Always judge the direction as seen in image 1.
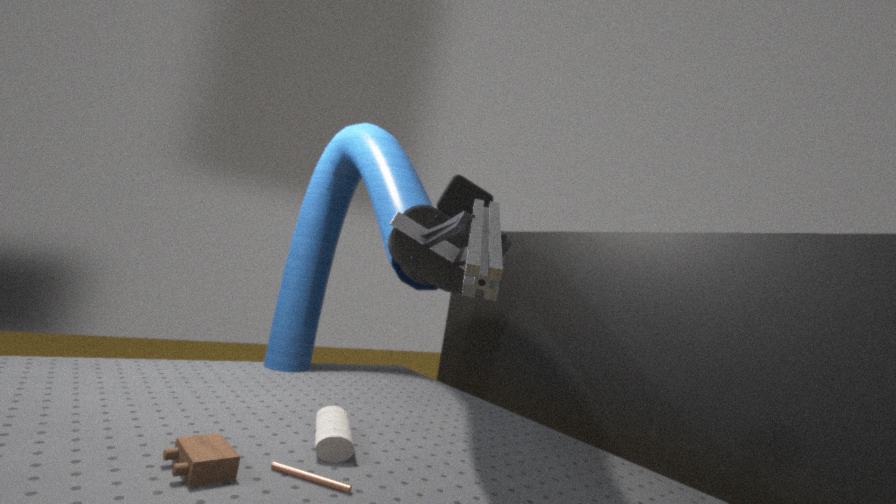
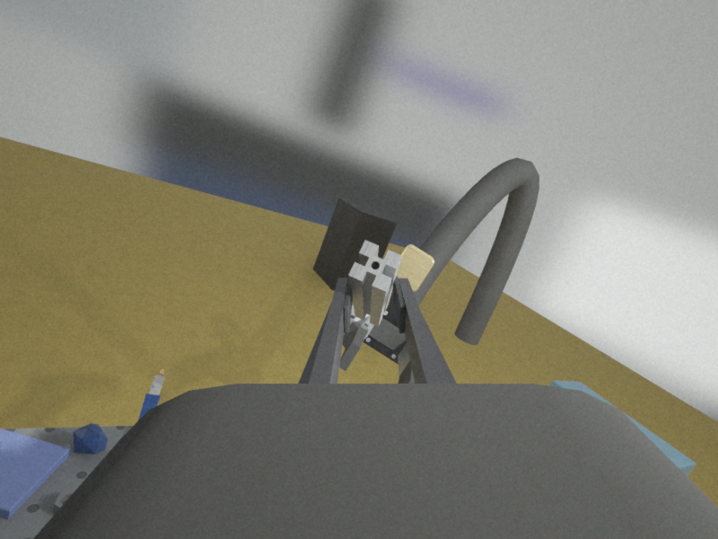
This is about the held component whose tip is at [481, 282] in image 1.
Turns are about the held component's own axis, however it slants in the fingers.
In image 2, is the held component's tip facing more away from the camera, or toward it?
Away
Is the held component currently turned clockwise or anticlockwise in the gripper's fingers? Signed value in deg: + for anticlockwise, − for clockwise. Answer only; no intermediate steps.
24
